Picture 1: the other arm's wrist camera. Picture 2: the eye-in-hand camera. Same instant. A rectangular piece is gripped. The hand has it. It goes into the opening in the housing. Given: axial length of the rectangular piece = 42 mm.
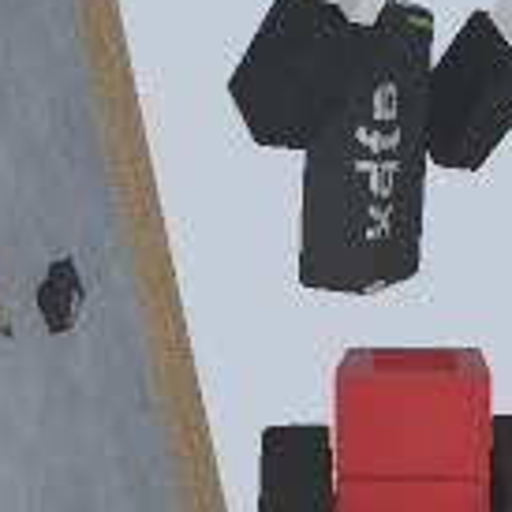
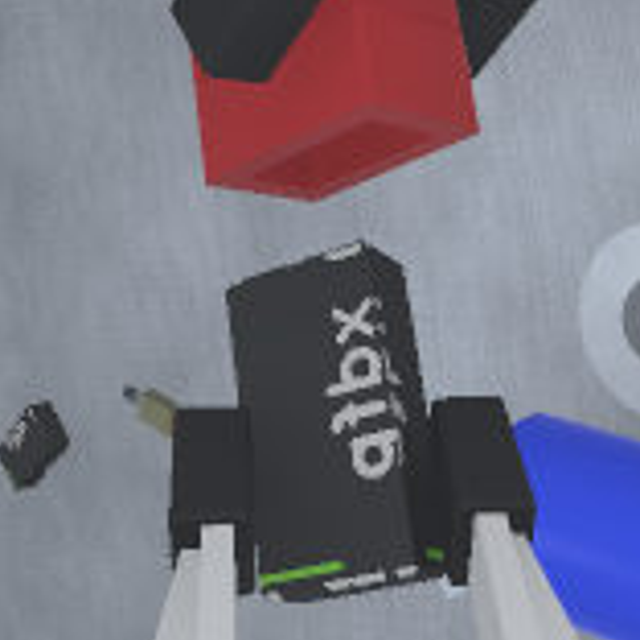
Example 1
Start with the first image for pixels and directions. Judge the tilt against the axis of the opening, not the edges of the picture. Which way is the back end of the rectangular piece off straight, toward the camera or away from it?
Toward the camera, by 6°.
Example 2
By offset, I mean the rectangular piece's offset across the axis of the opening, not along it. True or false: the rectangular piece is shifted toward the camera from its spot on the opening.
False
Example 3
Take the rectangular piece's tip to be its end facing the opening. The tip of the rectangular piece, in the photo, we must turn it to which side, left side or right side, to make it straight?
right
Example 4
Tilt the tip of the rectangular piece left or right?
Right
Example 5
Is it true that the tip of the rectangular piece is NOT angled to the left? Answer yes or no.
no
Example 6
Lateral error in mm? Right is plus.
-7 mm
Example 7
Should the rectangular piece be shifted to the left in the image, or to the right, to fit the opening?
It should be shifted to the right.
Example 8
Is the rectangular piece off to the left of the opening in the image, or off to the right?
It's off to the left.
